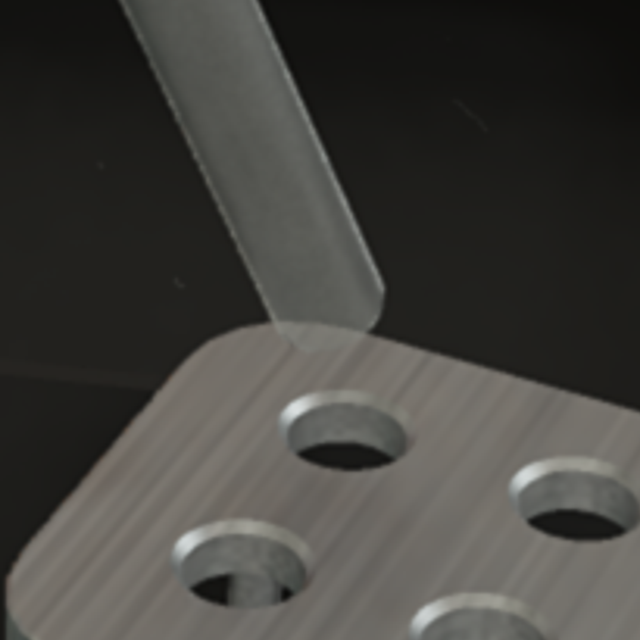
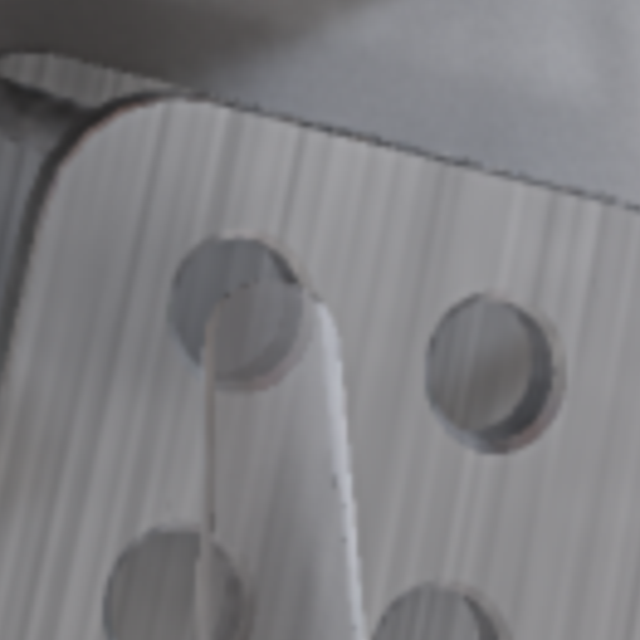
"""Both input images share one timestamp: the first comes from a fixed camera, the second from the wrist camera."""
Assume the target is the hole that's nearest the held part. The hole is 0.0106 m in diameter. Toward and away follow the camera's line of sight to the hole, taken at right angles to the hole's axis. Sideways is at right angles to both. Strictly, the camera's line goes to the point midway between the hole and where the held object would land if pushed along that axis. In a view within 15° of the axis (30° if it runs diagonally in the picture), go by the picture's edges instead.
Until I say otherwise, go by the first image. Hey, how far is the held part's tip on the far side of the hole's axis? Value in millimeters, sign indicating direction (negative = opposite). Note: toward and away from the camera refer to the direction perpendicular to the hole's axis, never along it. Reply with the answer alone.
0.1
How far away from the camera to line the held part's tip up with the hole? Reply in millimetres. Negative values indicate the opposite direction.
-0.1
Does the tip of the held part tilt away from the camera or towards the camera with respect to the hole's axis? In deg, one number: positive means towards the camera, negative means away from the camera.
-12
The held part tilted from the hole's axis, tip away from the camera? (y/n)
yes
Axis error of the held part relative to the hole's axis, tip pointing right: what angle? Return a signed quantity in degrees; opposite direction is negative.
20
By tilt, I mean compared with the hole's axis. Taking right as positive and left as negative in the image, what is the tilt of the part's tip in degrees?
20°
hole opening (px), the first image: x=347, y=429
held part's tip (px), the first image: x=332, y=313
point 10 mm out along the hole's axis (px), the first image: x=353, y=335
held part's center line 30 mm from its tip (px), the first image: x=219, y=67
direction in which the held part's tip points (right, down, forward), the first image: [0.34, 0.66, 0.67]
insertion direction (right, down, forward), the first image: [-0.02, 0.82, 0.57]
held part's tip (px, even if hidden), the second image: x=271, y=340
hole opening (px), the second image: x=241, y=310
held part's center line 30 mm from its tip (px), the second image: x=277, y=542
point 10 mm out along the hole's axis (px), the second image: x=285, y=331
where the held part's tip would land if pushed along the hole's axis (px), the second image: x=218, y=313
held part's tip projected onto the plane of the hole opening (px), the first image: x=325, y=428
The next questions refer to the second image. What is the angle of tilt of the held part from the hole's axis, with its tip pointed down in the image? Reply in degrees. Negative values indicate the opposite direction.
-21
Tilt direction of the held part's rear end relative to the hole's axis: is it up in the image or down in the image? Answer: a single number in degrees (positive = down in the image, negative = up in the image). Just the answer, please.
21
